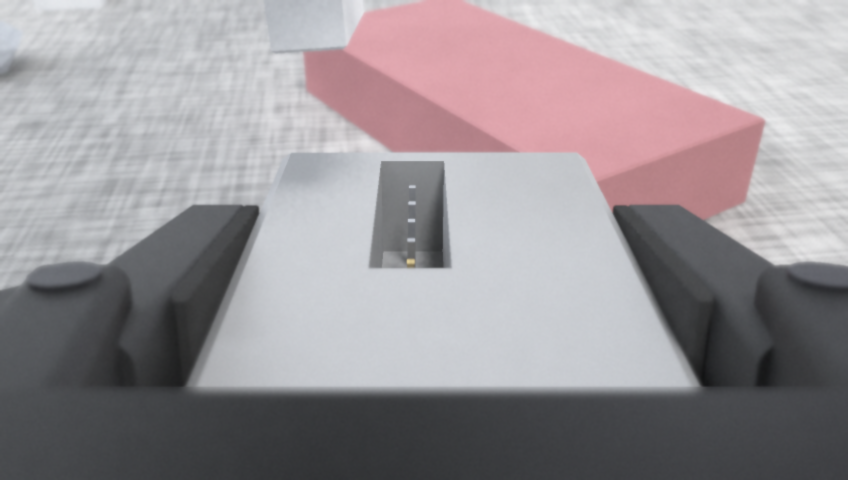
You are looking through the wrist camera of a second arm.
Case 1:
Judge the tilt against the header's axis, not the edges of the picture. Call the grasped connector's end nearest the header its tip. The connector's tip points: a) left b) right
b
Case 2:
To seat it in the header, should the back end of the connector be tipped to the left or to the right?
right
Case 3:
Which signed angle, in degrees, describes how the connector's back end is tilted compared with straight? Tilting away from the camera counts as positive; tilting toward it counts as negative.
+5°
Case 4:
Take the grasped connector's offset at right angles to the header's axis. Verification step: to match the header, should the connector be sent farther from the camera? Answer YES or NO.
NO
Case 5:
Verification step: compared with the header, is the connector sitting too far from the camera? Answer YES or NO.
YES
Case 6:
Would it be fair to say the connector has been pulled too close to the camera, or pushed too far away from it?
pushed
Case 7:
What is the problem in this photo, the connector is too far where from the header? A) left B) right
A
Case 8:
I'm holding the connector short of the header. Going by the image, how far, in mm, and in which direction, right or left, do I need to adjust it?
8.2 mm, right
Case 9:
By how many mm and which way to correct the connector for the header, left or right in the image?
8.2 mm right
